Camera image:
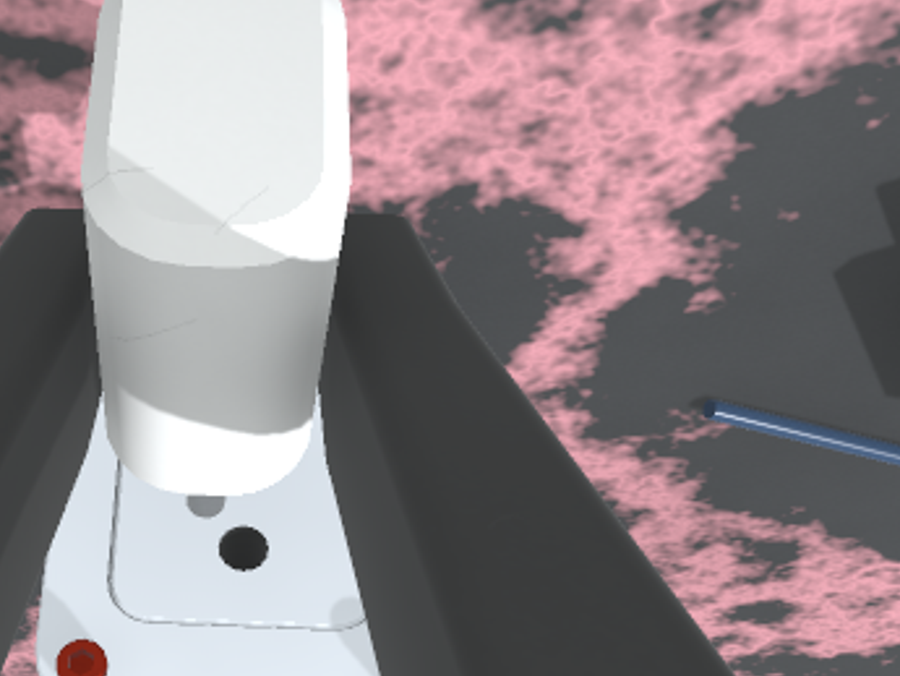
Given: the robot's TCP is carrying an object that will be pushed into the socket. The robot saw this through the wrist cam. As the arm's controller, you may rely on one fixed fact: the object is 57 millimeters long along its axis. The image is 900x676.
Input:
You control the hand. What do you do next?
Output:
Swing the object's back end 2 degrees farther from the camera, pivoting on its tip. Shift the object 4.3 mm right and 2.3 mm closer to the camera. Then slide it straight in.

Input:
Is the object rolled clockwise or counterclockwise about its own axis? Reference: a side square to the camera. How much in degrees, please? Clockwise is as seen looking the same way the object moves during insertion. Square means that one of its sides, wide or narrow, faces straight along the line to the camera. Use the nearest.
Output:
Clockwise, 1 degree

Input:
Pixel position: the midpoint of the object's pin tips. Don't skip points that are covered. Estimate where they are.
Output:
(208, 428)

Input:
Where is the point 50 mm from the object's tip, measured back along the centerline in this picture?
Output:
(217, 134)

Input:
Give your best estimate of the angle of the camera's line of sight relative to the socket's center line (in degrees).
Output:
30 degrees

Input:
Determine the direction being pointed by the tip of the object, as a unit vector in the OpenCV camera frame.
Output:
[0.02, 0.55, 0.84]

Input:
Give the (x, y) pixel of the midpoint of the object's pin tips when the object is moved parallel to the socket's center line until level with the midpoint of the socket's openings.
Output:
(208, 459)

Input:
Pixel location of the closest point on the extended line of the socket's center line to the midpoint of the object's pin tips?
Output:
(246, 446)

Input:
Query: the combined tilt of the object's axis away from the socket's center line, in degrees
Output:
3 degrees
